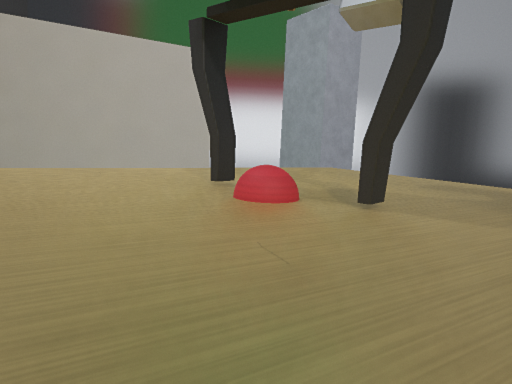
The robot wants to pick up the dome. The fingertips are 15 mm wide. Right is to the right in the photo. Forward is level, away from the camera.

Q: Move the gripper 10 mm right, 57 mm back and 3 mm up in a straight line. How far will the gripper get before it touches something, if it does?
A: About 40 mm
